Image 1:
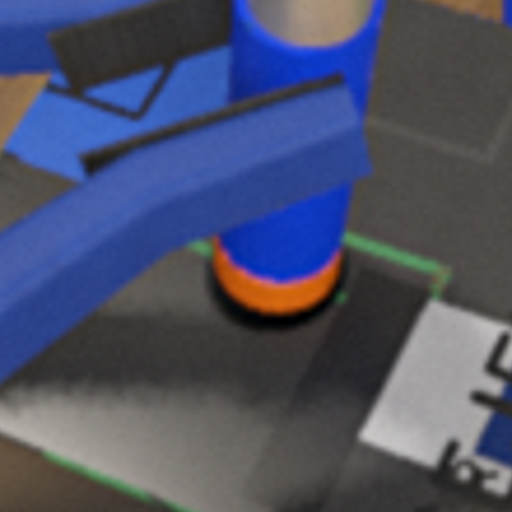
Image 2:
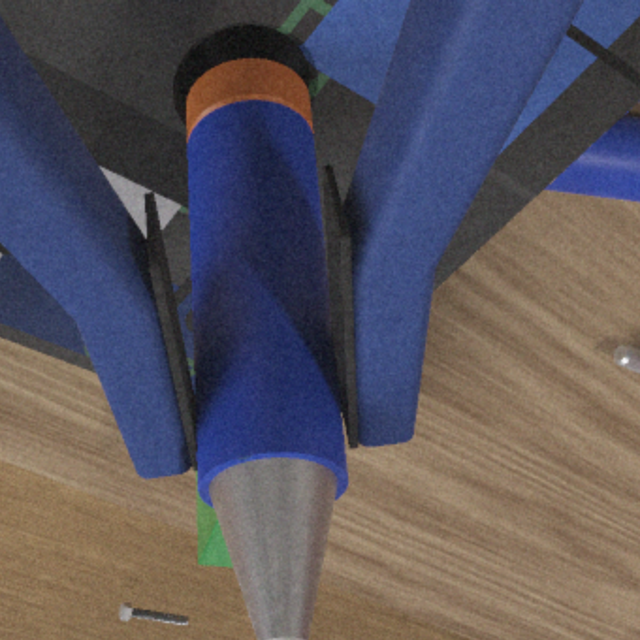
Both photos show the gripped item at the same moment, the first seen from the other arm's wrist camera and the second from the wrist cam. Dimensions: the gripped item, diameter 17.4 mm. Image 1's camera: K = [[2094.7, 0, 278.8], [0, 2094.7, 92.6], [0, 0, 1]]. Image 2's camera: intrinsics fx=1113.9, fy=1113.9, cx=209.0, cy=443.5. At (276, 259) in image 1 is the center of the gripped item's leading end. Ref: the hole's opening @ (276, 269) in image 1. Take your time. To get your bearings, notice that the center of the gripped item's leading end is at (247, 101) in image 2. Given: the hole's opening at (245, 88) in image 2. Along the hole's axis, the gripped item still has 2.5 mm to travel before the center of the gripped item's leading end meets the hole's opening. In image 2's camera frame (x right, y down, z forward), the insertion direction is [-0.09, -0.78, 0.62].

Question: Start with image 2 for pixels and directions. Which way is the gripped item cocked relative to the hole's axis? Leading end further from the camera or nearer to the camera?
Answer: nearer
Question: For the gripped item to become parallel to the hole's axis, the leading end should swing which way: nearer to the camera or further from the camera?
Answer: further
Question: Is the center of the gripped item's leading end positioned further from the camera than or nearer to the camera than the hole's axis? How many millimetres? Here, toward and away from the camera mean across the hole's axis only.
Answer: further, 0.3 mm
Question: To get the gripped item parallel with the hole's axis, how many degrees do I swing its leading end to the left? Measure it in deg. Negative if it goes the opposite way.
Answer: 5
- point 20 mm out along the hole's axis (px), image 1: (257, 190)
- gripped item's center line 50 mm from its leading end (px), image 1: (302, 49)
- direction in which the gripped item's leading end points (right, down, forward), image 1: [-0.07, 0.57, 0.82]
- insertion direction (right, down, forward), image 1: [0.12, 0.59, 0.80]
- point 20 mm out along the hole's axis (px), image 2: (262, 177)
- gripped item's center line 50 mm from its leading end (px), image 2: (267, 408)
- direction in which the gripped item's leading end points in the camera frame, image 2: [-0.03, -0.88, 0.47]
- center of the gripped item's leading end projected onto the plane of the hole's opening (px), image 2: (245, 90)
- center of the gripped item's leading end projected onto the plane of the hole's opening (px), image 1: (278, 269)
